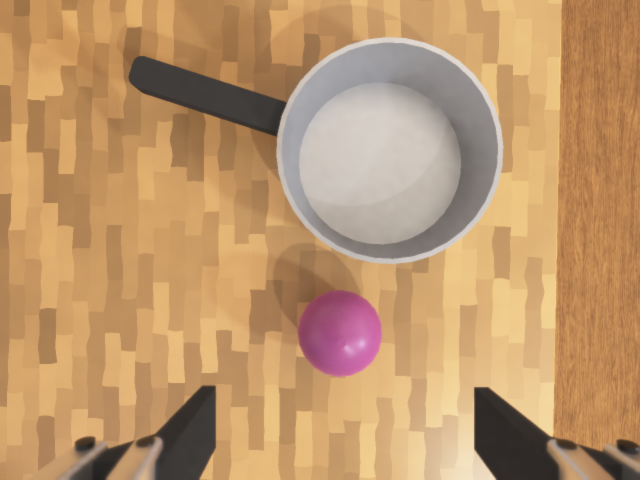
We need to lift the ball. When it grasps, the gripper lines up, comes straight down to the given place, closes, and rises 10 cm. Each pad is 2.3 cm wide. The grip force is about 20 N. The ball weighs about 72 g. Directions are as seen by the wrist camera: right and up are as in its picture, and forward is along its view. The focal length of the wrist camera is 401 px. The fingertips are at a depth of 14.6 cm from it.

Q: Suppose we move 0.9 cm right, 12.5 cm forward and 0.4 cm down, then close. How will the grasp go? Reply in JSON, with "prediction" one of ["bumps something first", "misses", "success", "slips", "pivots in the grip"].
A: {"prediction": "slips"}

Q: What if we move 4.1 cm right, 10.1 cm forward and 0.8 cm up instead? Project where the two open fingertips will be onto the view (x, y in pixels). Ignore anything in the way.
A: (324, 331) and (476, 331)

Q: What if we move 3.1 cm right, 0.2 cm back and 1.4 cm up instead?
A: (301, 379) and (563, 380)
